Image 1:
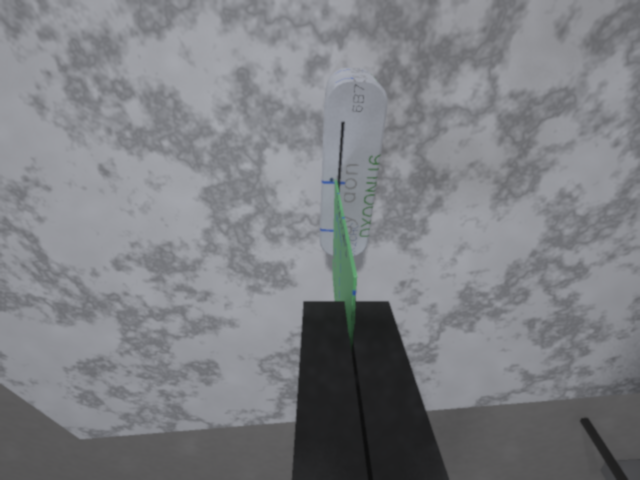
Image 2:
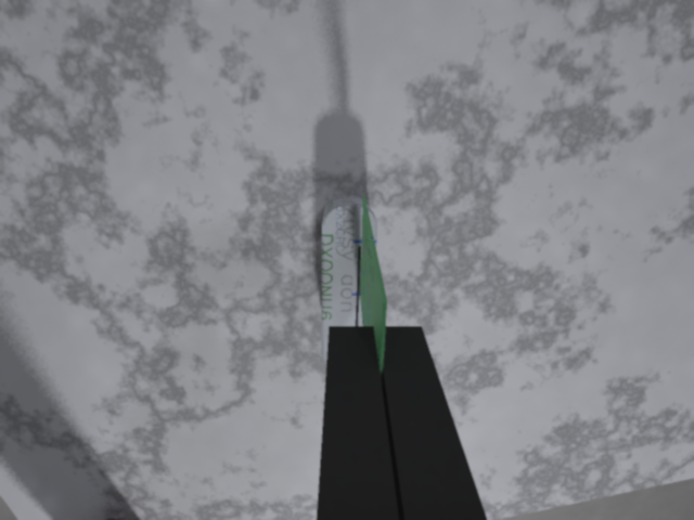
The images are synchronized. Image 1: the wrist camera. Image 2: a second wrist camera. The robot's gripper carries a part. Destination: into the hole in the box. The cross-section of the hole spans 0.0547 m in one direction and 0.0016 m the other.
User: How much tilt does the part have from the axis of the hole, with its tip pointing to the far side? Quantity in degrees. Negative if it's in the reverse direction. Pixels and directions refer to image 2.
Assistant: -8
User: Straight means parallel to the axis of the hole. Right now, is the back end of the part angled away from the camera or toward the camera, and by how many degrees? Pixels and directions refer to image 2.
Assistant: Away from the camera, 8 degrees
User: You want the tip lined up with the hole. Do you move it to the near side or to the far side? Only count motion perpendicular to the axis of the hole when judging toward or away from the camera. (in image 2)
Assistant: Far side
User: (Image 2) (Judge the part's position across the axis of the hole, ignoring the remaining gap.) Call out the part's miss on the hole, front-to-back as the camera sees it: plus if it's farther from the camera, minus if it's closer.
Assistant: -25.0 mm
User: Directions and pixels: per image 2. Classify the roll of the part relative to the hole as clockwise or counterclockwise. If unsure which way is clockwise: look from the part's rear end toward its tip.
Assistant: Counterclockwise
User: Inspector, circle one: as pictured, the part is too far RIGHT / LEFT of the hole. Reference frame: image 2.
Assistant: Right
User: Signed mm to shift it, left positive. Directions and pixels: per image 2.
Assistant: 7.7 mm
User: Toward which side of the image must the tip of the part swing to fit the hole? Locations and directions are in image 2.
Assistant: Left
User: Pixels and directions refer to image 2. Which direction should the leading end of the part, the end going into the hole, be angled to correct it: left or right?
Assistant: left
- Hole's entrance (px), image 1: (339, 179)
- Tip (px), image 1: (334, 230)
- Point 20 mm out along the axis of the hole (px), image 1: (340, 198)
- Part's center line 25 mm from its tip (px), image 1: (337, 253)
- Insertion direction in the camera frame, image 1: [0.04, -0.57, 0.82]
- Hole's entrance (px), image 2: (357, 297)
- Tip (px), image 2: (362, 250)
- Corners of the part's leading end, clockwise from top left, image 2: (362, 198), (364, 198), (362, 296), (360, 296)
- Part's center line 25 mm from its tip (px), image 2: (365, 276)
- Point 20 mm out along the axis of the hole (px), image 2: (361, 314)
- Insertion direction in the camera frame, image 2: [-0.04, -0.29, 0.96]
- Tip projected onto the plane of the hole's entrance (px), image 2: (361, 248)
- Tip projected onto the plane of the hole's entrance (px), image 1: (334, 225)
